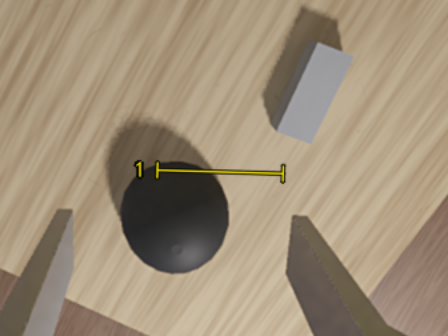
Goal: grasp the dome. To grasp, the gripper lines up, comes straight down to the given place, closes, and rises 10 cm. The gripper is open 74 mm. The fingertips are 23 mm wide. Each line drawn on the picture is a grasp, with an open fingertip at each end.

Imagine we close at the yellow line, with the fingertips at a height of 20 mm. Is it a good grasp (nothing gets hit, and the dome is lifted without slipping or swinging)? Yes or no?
No
